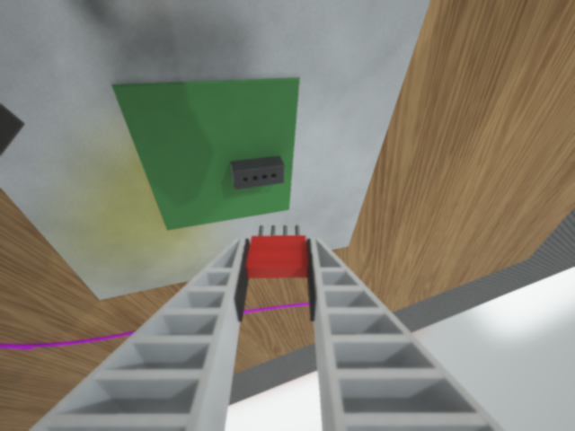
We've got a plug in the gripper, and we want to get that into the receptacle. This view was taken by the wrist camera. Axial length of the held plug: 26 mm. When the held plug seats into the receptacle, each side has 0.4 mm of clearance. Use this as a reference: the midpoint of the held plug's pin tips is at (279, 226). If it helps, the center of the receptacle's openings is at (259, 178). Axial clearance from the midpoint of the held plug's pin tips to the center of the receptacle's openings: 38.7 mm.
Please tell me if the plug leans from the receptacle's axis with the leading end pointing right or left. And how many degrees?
Right, 14 deg

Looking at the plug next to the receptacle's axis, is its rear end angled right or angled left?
Left

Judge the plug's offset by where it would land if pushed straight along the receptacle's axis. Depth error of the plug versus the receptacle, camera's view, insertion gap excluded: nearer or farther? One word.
nearer

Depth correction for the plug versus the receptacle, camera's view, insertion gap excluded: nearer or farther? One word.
farther

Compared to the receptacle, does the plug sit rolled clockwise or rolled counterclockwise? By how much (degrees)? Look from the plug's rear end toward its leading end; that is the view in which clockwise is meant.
Counterclockwise, 2 deg

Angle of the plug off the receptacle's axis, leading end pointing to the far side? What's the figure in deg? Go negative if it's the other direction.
+13

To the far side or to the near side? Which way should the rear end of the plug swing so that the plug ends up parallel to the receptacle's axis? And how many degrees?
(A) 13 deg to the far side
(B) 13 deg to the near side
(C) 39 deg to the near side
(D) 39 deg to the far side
A

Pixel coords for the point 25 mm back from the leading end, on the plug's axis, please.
(277, 271)

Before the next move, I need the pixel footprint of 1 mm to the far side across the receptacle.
1.5

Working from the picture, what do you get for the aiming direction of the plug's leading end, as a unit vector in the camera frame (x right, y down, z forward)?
[0.00, -0.57, 0.82]

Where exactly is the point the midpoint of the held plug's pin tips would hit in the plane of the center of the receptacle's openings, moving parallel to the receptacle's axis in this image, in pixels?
(259, 174)
